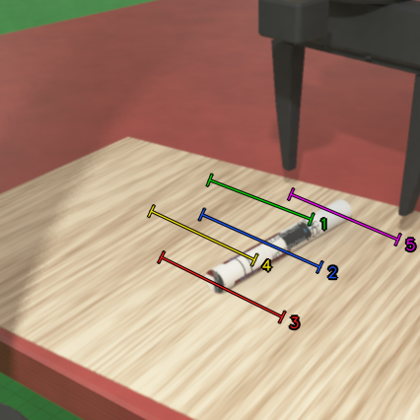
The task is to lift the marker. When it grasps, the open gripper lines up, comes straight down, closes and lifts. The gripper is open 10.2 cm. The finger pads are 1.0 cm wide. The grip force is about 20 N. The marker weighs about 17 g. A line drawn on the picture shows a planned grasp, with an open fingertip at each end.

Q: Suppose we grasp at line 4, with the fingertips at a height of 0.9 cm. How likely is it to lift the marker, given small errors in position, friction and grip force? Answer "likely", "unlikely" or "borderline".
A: unlikely
